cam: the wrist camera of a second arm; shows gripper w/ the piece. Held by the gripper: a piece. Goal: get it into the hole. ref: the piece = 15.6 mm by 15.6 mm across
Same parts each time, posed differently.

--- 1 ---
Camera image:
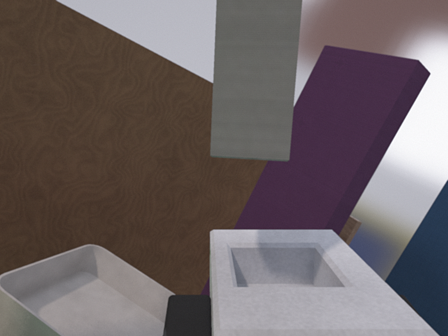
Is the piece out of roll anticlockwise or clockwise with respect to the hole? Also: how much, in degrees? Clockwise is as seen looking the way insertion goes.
9° clockwise
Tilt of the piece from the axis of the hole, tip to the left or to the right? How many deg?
2° left
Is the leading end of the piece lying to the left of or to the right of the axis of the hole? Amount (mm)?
8 mm left
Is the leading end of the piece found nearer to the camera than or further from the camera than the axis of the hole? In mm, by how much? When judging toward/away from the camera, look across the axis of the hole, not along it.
2 mm nearer
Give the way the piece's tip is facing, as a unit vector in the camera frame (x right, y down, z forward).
[-0.04, 0.98, 0.19]

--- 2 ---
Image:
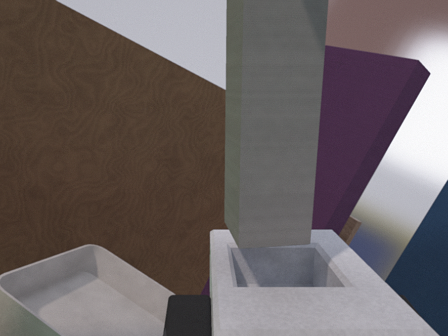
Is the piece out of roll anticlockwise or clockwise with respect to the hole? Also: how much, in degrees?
8° anticlockwise
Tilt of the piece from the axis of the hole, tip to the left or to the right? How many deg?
0°
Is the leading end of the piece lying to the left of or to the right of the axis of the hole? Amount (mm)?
4 mm left
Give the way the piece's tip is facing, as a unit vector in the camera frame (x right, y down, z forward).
[0.00, 0.97, 0.26]

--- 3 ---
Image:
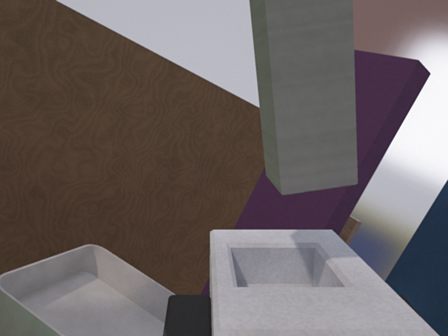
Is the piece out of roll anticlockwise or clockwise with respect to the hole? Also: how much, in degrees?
2° anticlockwise
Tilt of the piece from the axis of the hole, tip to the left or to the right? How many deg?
7° right
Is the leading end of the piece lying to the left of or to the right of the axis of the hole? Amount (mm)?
5 mm right
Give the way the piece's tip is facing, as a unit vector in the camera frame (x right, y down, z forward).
[0.14, 0.95, 0.27]

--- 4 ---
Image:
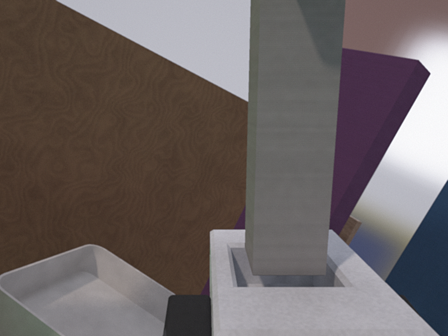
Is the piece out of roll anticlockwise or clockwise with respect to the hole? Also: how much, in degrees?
0°
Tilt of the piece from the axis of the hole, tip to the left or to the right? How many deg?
0°
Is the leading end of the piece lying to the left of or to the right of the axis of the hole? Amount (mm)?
0 mm
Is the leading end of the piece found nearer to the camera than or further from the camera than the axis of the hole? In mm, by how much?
0 mm
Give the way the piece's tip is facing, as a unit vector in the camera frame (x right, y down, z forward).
[0.00, 0.98, 0.21]

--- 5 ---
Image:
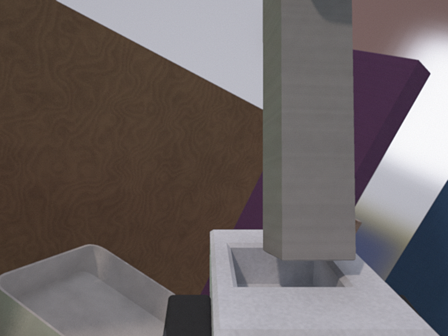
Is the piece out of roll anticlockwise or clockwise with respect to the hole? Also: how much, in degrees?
5° anticlockwise
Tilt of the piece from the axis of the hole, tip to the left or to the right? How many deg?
3° right
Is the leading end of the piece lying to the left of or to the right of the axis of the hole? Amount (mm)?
5 mm right
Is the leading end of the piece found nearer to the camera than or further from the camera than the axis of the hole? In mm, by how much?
1 mm nearer
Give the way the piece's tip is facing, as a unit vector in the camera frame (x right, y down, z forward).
[-0.01, 1.00, -0.05]

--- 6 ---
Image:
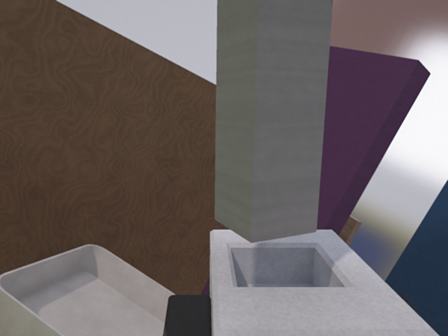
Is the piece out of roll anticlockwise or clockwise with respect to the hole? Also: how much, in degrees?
24° anticlockwise
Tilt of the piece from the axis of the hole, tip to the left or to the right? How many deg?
0°
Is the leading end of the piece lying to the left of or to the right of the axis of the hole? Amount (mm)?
4 mm left
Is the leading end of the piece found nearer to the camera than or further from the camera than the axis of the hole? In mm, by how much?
6 mm nearer
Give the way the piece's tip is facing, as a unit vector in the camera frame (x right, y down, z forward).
[-0.01, 0.98, 0.21]

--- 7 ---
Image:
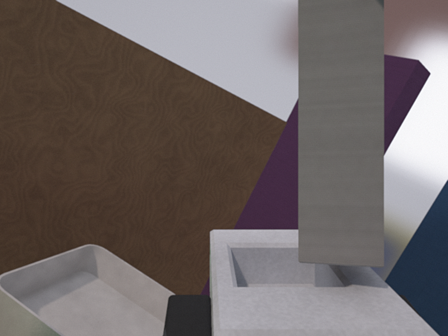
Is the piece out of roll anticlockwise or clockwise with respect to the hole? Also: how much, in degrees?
17° clockwise
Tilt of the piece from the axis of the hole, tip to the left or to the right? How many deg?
3° right
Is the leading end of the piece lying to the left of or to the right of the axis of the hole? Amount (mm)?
12 mm right
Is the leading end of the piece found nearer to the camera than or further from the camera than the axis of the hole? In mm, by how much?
3 mm nearer
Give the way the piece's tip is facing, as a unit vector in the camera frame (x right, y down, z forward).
[0.00, 1.00, 0.00]

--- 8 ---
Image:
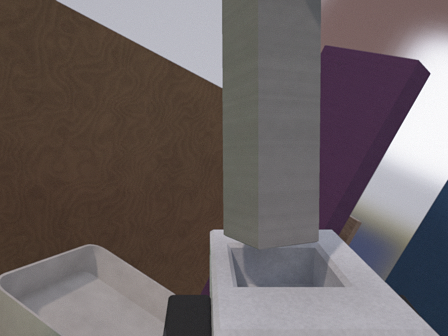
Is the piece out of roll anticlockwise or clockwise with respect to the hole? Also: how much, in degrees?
24° anticlockwise
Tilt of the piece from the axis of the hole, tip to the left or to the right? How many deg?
2° right
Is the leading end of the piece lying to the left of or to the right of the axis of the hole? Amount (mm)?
3 mm left
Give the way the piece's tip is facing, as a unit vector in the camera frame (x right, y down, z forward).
[0.01, 1.00, 0.07]
